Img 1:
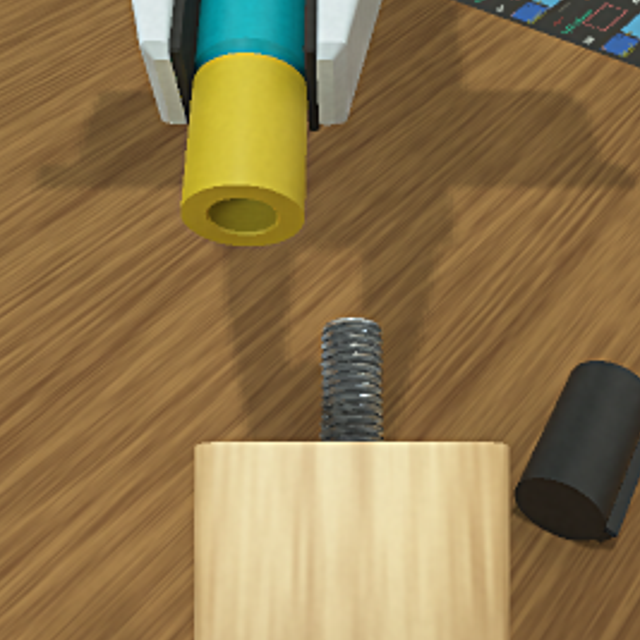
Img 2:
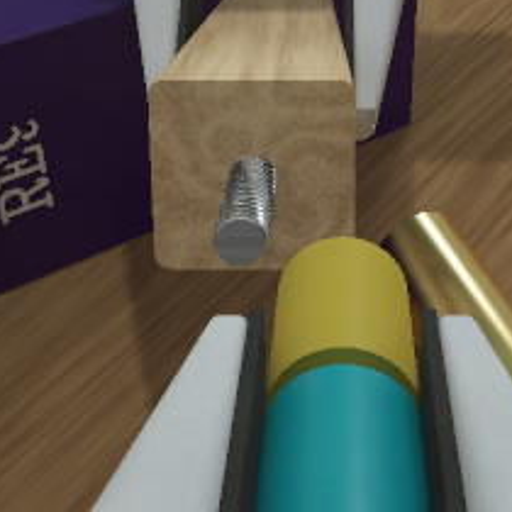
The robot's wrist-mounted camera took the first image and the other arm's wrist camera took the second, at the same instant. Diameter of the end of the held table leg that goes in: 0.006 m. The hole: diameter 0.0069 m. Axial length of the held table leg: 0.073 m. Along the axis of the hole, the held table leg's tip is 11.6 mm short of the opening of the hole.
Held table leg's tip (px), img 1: [351, 328]
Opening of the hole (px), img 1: [242, 217]
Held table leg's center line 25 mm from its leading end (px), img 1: [351, 603]
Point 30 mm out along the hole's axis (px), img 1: [224, 520]
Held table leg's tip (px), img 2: [240, 242]
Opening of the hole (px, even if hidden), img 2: [342, 296]
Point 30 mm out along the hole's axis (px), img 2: [342, 152]
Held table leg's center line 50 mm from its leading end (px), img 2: [273, 70]
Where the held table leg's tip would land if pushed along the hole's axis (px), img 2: [227, 308]
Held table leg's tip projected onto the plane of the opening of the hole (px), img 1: [352, 224]

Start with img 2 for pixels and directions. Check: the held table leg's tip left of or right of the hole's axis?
Left

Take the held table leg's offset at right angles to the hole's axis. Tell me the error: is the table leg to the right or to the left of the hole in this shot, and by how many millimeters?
To the left, 10.7 millimeters

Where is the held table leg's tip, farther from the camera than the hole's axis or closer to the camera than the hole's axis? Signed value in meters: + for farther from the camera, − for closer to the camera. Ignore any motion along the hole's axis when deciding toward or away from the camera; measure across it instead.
0.0024

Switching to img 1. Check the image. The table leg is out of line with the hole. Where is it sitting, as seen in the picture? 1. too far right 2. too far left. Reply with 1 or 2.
1
